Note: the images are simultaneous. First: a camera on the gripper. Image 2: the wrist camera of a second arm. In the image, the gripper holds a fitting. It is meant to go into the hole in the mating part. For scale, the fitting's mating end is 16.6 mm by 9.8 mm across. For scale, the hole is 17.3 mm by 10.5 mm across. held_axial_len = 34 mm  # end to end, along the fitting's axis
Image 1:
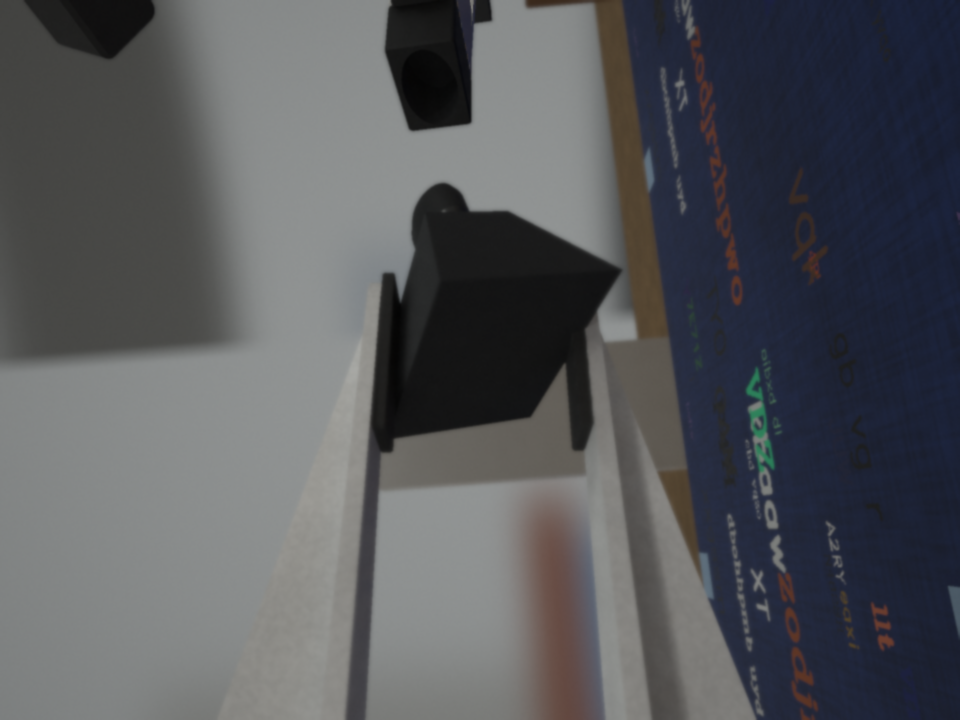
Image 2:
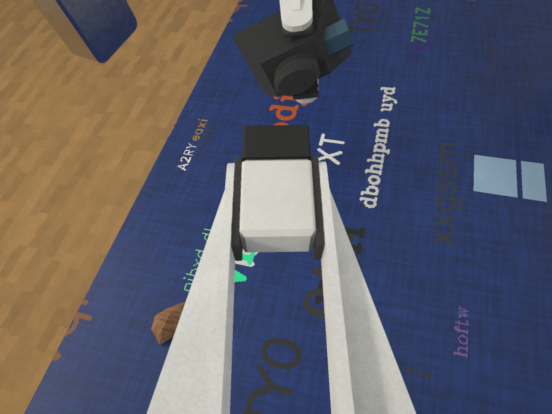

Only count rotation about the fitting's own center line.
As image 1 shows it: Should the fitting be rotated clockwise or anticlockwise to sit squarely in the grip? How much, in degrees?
17° anticlockwise

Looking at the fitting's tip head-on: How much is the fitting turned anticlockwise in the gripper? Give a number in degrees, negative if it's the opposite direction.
17

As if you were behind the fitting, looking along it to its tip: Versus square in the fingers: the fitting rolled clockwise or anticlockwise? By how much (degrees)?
17° clockwise

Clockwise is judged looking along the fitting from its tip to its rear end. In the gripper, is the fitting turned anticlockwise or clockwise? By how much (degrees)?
17° anticlockwise

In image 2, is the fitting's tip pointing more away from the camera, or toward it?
toward
